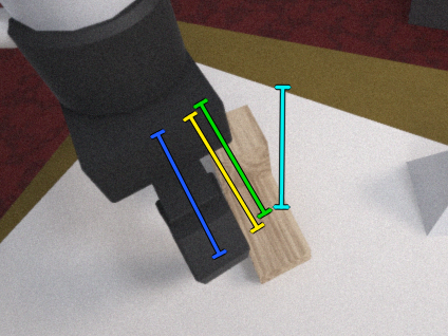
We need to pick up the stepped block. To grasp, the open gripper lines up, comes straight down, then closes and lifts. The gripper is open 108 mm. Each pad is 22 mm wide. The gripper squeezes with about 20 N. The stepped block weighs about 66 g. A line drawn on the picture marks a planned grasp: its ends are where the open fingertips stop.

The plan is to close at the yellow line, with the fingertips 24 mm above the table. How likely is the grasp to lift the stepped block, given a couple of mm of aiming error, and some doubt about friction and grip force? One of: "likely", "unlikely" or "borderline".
likely
